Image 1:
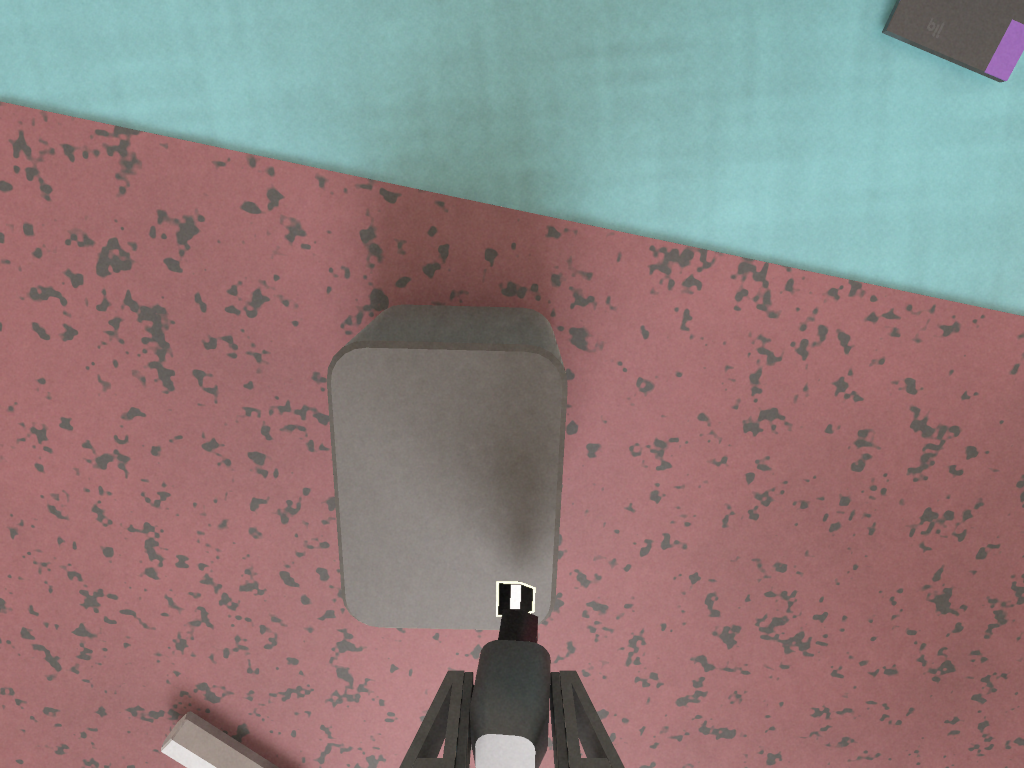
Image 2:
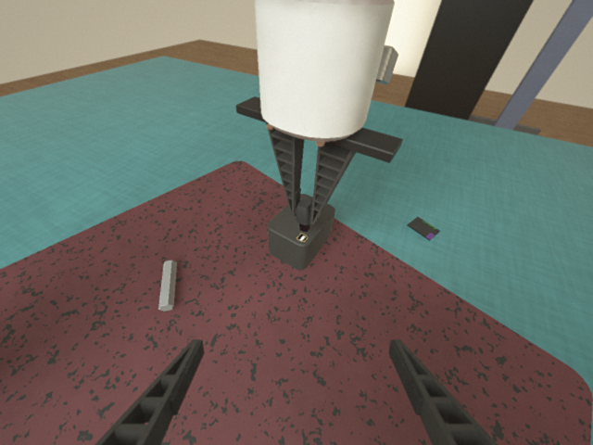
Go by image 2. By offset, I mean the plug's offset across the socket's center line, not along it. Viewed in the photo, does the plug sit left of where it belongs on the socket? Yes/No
No
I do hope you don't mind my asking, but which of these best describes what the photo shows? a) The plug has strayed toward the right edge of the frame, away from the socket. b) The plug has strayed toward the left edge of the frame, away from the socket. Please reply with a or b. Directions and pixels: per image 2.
a
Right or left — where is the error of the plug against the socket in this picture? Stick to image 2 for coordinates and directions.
Right
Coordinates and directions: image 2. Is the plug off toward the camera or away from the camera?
away from the camera
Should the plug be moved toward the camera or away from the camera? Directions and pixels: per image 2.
toward the camera
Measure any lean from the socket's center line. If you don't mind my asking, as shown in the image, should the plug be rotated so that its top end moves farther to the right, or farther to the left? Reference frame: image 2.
Its top end should move 5° farther to the right.
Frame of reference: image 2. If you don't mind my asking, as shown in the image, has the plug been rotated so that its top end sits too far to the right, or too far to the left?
Its top end sits 5° too far to the left.
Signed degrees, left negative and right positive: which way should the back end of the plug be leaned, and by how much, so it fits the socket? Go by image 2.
+5°
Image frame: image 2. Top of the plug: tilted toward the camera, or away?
Away
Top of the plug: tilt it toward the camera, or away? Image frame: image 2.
Toward
